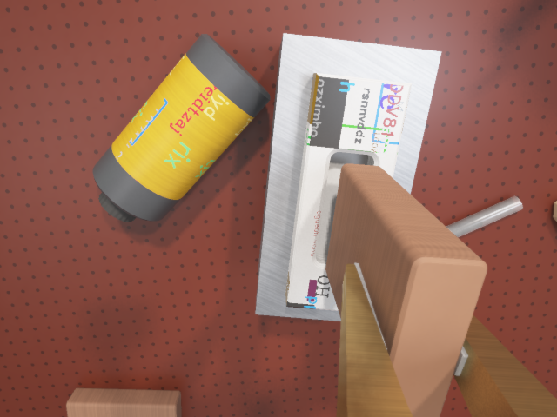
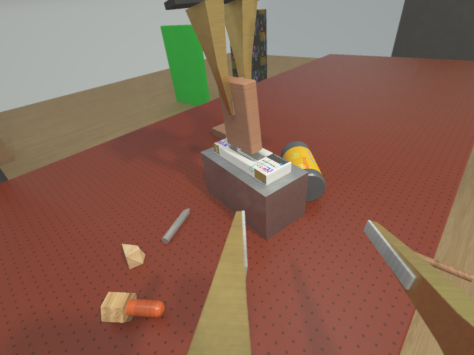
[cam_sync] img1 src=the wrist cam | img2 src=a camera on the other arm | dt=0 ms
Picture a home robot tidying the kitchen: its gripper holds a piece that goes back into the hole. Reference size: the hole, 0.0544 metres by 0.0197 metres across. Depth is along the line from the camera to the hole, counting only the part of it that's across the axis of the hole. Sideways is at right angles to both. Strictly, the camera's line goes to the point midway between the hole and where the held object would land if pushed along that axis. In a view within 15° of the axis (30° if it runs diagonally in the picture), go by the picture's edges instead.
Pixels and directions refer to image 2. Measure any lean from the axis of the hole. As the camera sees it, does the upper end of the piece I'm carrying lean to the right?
No

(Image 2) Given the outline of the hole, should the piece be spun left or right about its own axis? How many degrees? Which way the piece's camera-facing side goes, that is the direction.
left, 0.8 degrees

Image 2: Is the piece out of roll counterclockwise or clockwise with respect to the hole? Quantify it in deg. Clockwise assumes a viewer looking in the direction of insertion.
counterclockwise, 0.8 degrees

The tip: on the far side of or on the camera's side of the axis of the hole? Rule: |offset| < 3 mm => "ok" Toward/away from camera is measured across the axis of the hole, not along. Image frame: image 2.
ok

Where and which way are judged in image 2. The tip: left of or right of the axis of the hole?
left

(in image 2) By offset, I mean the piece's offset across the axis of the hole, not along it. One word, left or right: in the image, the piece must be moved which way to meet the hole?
right
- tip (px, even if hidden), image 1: (352, 221)
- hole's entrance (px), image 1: (344, 213)
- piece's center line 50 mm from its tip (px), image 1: (386, 283)
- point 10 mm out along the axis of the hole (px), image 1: (348, 220)
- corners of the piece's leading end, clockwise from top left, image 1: (343, 164), (380, 167), (360, 272), (326, 270)
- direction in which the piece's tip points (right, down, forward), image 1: [-0.05, -0.36, 0.93]
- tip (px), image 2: (244, 146)
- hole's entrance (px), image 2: (246, 150)
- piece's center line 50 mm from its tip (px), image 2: (239, 108)
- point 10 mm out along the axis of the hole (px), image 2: (246, 144)
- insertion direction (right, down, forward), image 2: [0.08, 0.82, 0.57]
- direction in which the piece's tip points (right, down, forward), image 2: [0.14, 0.82, 0.55]
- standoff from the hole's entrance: 0.0073 m
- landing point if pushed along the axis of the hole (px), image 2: (244, 151)
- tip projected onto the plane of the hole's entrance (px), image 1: (349, 216)
